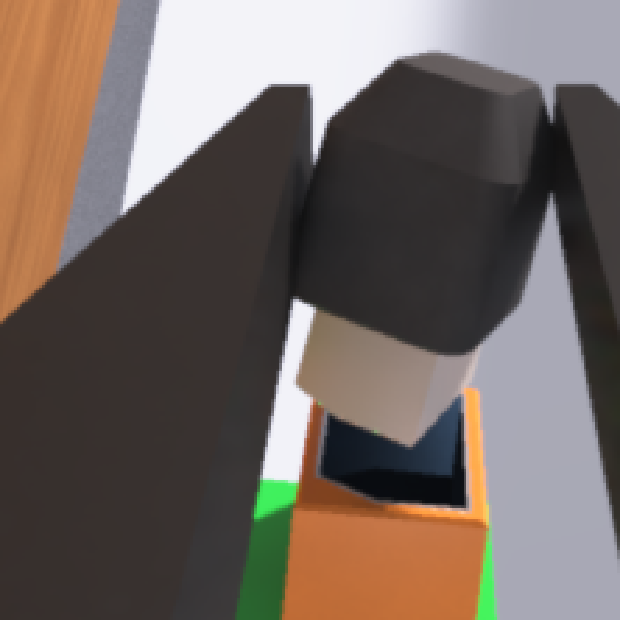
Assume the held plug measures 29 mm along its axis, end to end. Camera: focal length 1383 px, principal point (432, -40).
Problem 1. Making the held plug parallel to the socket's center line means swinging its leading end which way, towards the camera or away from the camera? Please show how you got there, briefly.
If it were straight, the held plug would be seen about 62° from end-on
It's seen about 69° from end-on
Its rear end leans 69 - 62 = 7° away from the camera, so its leading end points towards the camera
So: away
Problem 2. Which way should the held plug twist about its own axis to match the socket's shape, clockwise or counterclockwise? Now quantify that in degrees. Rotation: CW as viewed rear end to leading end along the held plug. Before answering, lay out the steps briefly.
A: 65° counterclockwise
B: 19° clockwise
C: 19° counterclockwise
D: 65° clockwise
Across its leading end, its midline runs from (320, 365) to (443, 414)
Matched to the socket, that would run from (316, 372) to (445, 406)
So it's rolled about 19° clockwise
So: C
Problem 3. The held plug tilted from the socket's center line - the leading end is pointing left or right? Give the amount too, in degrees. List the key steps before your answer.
Leading end at (381, 389)
20 mm back along its center line: (442, 171)
If it were straight, that would be at (405, 172)
The difference has a component of 36.4 px right
At about 11.72 px/mm, that's 36.4 / 11.72 = 3.1 mm
Its rear end leans asin(3.1 / 20) = 9° that way, so its leading end points left
So: left, 9°
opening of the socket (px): (394, 440)
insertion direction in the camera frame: [-0.11, 0.98, 0.19]
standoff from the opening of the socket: 4.4 mm
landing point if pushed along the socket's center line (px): (375, 435)
